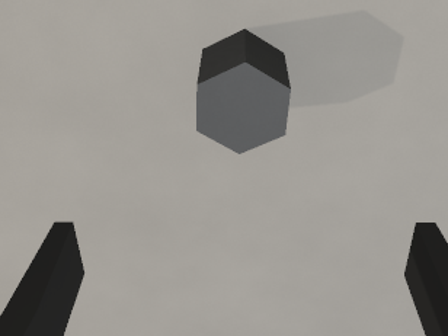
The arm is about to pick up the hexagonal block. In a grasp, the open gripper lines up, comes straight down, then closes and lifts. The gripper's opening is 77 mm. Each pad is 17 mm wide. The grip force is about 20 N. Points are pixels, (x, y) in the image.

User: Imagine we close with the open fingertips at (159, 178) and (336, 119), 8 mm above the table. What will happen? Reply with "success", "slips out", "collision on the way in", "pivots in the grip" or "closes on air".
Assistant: closes on air
